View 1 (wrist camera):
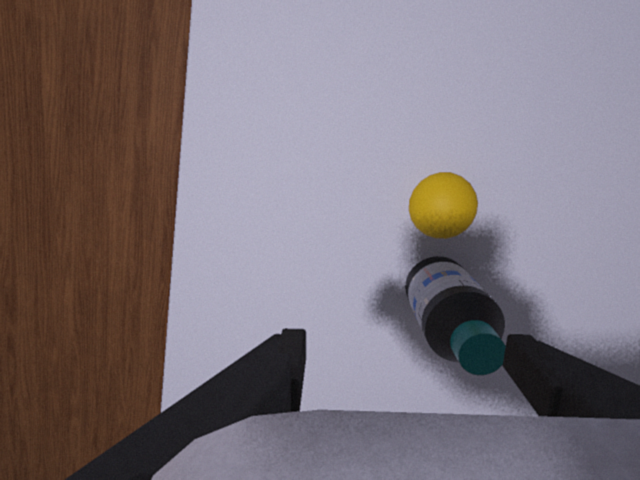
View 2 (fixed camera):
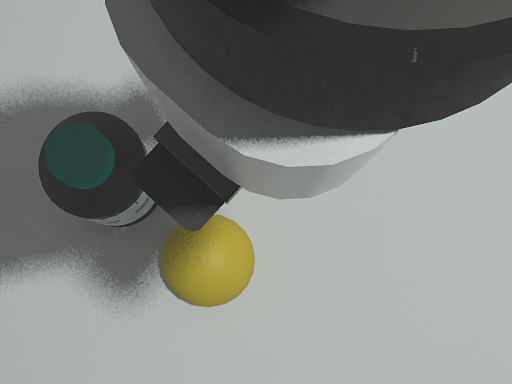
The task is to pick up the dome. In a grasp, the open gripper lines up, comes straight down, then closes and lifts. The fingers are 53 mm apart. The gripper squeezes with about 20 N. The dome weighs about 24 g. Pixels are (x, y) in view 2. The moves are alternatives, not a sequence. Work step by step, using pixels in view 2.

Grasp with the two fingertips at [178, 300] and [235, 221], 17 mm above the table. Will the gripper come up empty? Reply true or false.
Way in: clear.
The fingers overlap it by 9 mm from their tips.
They meet a corner or a slope.
That's too steep for friction to hold.
Answer: true

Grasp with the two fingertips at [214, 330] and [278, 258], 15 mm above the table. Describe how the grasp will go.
Way in: clear.
Between the pads: nothing. They close 4 mm to the side of it.
Answer: The fingers miss it, and close on air.
